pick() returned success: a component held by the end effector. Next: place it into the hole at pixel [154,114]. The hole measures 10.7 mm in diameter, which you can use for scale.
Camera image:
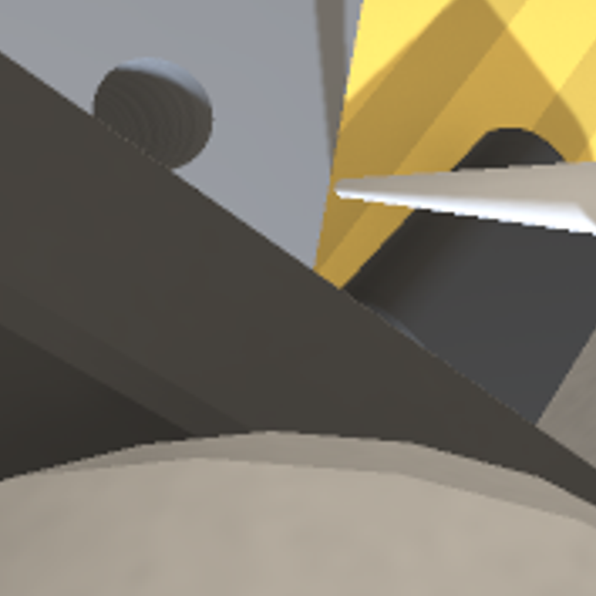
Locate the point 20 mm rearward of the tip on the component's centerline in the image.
(478, 192)
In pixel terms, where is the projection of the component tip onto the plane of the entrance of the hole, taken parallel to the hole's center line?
(340, 188)
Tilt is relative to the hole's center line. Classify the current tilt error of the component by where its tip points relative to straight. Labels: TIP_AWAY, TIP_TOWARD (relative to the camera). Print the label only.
TIP_TOWARD
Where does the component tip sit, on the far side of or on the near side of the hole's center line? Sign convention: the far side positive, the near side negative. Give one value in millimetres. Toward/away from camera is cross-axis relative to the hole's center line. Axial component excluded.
16
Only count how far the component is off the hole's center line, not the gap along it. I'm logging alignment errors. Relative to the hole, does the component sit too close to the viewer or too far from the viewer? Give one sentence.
It sits too far from the viewer.
